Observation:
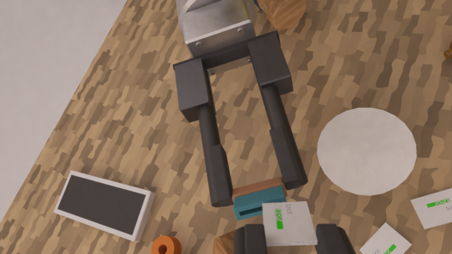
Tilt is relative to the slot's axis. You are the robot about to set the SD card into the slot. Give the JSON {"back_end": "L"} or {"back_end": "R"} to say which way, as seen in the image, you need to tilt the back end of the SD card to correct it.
{"back_end": "R"}
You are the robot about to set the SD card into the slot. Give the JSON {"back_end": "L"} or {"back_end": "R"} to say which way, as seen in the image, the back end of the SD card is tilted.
{"back_end": "L"}
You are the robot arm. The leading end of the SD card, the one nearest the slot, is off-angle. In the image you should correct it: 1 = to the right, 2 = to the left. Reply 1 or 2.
2
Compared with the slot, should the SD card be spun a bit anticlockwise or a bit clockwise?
anticlockwise
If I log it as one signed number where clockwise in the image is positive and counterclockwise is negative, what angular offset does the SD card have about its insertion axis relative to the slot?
12°
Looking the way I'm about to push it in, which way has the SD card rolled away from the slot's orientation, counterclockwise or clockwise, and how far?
Clockwise, 12°.
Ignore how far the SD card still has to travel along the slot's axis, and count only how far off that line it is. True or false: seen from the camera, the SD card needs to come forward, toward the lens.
False
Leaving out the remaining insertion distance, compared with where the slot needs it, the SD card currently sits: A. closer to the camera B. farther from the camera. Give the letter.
A
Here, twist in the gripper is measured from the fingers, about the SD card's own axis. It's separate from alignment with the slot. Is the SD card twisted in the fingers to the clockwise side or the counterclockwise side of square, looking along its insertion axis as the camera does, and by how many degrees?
the counterclockwise side, 4 degrees
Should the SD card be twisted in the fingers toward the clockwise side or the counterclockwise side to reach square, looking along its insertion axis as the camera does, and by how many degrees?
the clockwise side, 4 degrees
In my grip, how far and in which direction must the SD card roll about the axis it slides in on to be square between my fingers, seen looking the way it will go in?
4° clockwise
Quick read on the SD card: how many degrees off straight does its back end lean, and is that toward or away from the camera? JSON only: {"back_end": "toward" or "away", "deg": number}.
{"back_end": "away", "deg": 6}
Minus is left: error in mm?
13.4 mm
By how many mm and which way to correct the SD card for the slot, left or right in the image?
13.4 mm left
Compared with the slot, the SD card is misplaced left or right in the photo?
Right
